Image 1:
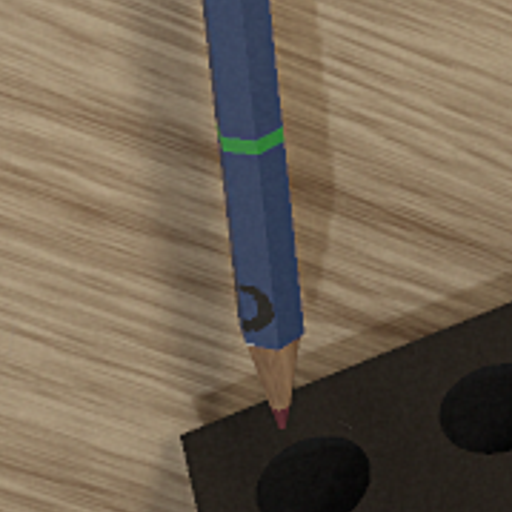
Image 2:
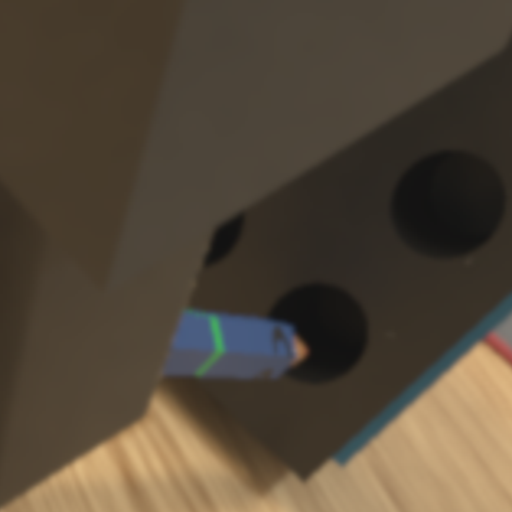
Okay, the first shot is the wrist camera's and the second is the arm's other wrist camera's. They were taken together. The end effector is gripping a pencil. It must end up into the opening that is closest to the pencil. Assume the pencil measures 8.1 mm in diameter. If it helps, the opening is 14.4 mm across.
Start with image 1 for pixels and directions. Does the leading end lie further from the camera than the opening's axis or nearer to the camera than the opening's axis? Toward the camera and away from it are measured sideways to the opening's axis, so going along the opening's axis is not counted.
further
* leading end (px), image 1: [282, 426]
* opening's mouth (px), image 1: [312, 482]
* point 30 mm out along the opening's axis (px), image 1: [232, 273]
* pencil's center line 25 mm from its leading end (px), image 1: [261, 239]
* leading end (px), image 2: [304, 352]
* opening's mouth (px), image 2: [315, 333]
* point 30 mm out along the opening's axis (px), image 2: [268, 364]
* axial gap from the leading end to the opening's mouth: 7.7 mm
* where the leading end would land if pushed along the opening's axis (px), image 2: [315, 344]
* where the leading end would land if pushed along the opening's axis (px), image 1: [302, 479]
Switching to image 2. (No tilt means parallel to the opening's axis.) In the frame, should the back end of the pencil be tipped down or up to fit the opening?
down
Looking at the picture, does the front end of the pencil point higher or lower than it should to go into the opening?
lower
